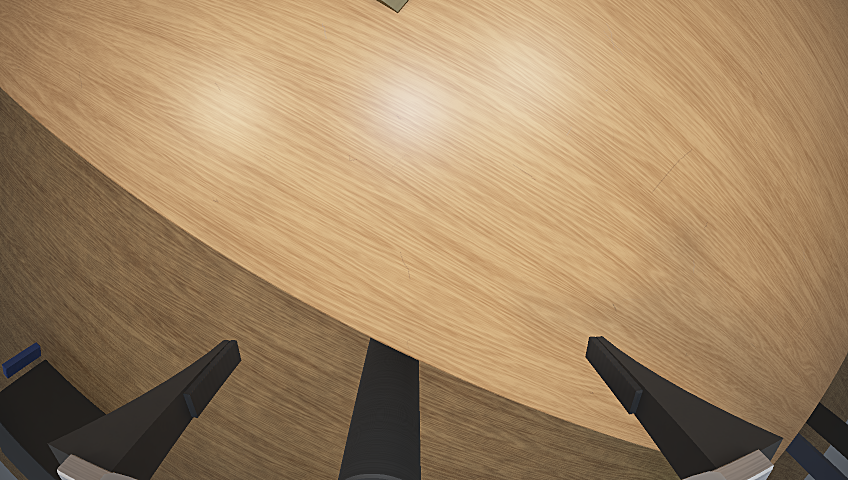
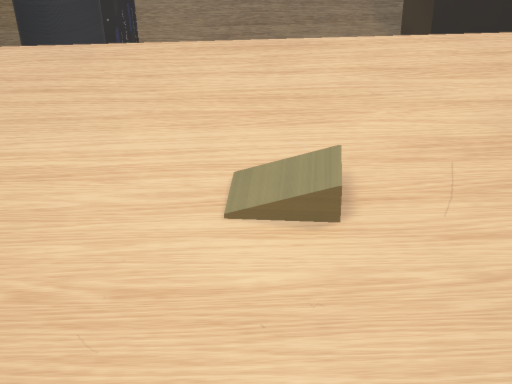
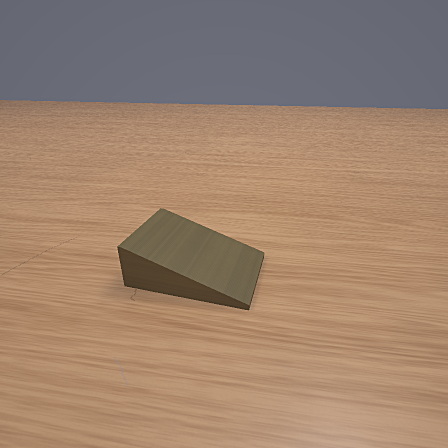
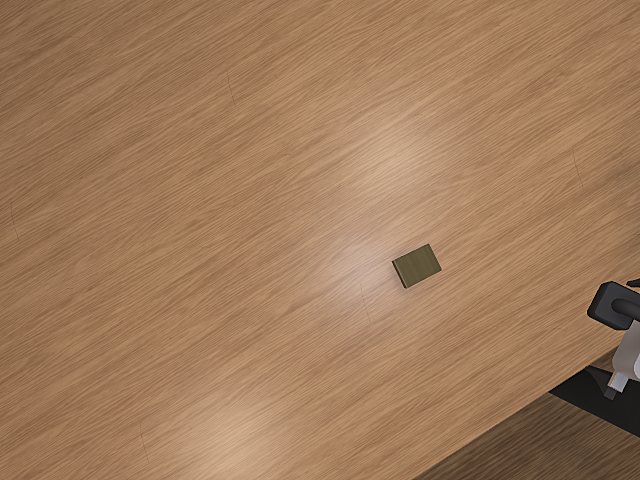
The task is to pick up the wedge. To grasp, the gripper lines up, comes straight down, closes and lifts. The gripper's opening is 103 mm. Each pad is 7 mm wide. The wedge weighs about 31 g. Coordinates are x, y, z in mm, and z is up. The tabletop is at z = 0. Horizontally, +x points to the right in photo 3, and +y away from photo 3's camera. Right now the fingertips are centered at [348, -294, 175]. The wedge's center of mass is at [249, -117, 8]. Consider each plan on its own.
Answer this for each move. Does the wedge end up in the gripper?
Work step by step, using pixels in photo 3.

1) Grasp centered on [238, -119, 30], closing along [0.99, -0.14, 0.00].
Open fingertips: [57, 212] and [266, 226]
Their height above the table: 30 mm
Way in: clear.
Between the pads: nothing. They close 7 mm short of it.
Answer: No.

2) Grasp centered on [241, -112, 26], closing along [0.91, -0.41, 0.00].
Open fingertips: [91, 201] and [267, 240]
Their height above the table: 26 mm
Way in: clear.
Between the pads: nothing. They close 4 mm short of it.
Answer: No.
